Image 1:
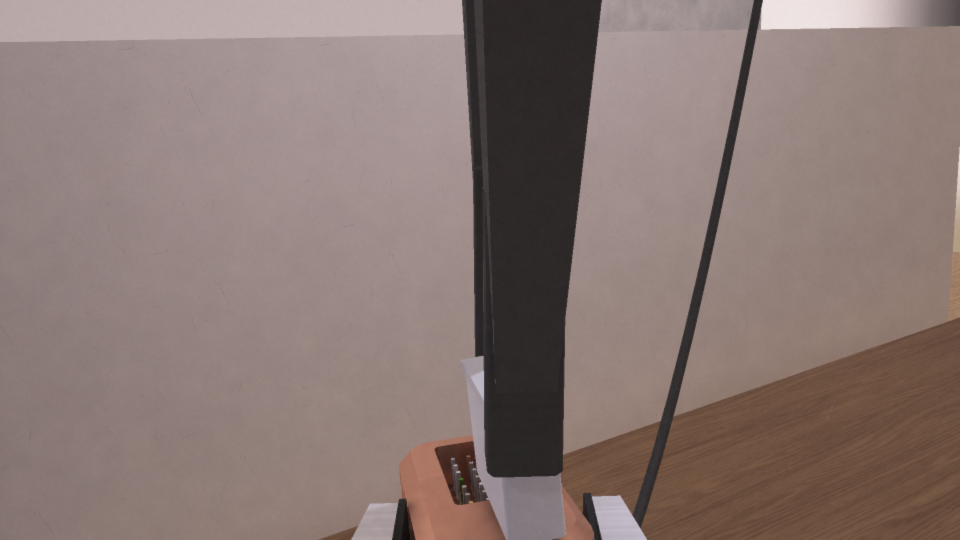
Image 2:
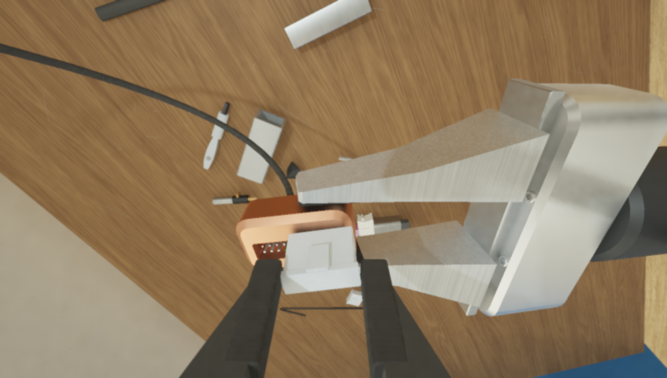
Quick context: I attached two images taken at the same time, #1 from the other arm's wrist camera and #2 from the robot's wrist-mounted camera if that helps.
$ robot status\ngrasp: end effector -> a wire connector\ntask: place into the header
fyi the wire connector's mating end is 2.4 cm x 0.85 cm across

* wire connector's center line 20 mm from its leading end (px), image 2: (320, 280)
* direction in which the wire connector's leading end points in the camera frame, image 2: [-0.01, -0.55, 0.83]
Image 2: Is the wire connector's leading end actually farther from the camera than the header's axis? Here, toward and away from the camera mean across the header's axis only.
no
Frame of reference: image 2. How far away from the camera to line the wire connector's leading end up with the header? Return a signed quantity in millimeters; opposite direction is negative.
10
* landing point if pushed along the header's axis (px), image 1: (518, 506)
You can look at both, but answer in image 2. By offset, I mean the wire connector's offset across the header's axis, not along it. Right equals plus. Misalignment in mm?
13 mm
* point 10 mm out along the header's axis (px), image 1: (463, 416)
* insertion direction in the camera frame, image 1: [0.09, 0.98, 0.17]
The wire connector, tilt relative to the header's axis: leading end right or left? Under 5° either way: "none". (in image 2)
none
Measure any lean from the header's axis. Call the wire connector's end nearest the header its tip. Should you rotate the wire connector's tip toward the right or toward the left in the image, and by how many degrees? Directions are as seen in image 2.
Toward the right, 4°
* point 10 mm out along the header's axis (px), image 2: (279, 268)
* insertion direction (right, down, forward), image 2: [0.05, -0.53, 0.85]
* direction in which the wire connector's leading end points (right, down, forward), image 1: [0.11, 0.97, 0.23]
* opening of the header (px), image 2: (284, 249)
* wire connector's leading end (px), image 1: (517, 501)
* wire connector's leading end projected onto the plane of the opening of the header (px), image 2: (322, 236)
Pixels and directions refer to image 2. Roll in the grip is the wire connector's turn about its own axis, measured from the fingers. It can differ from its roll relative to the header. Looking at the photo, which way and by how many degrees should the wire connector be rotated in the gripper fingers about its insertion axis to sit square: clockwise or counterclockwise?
clockwise, 9°
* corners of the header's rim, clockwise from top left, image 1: (433, 447), (479, 439), (510, 496), (455, 506)
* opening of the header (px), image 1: (468, 469)
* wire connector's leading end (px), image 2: (321, 238)
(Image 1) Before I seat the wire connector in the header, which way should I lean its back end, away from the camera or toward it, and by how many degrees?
Away from the camera, by 3 degrees.
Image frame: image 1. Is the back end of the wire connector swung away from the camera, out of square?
No
